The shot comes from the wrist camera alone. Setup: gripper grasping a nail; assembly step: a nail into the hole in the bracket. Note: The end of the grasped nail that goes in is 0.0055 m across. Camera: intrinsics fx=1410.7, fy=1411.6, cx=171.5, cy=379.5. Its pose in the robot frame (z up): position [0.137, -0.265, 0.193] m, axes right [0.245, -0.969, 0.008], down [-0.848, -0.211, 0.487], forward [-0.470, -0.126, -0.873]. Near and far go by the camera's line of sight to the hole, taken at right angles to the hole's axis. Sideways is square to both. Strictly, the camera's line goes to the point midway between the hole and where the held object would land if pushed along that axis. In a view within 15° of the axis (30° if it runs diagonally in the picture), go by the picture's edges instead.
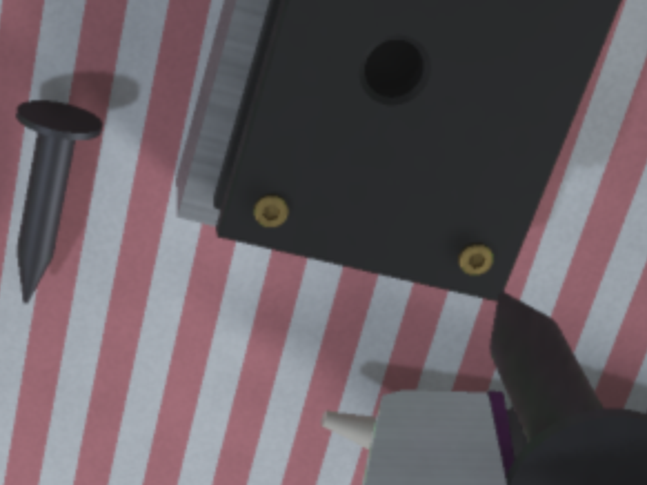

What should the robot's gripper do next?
It's lined up and straight, so guide it straight in.
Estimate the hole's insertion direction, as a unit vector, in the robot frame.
[0.00, 0.00, -1.00]
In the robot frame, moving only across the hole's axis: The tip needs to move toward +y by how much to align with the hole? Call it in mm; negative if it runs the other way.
-0.6
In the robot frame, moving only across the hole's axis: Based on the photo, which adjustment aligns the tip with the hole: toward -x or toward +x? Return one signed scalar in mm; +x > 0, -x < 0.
-0.2
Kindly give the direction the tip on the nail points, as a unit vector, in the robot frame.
[0.00, 0.00, -1.00]
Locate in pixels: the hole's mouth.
(395, 70)
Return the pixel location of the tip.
(502, 296)
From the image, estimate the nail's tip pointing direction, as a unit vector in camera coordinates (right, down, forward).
[-0.01, -0.49, 0.87]
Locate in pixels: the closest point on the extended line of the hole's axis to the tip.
(508, 300)
